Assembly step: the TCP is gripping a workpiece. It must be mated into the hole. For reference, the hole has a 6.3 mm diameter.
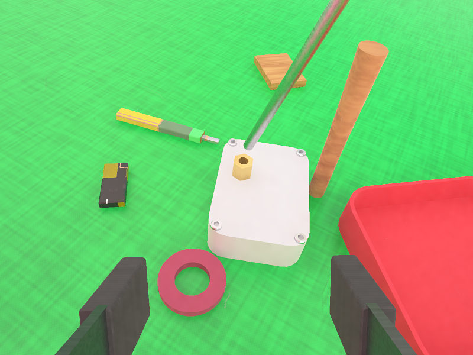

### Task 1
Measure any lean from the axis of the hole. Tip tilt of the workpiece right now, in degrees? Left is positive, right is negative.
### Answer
+14.3°

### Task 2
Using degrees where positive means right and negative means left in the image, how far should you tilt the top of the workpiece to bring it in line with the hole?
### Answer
-14.3°

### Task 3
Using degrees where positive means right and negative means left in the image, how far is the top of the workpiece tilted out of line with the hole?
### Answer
14.3°

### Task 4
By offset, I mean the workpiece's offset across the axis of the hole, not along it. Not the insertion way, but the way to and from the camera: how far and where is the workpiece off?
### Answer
2 mm too close to the camera

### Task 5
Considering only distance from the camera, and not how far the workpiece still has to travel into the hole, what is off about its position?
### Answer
It is too close to the camera

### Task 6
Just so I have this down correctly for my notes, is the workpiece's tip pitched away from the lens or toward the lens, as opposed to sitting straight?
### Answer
Away

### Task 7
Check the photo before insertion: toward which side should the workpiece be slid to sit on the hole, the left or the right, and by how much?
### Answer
The left, 1 mm

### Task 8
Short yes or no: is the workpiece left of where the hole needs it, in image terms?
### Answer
No

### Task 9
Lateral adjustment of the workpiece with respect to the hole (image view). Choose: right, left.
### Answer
Left
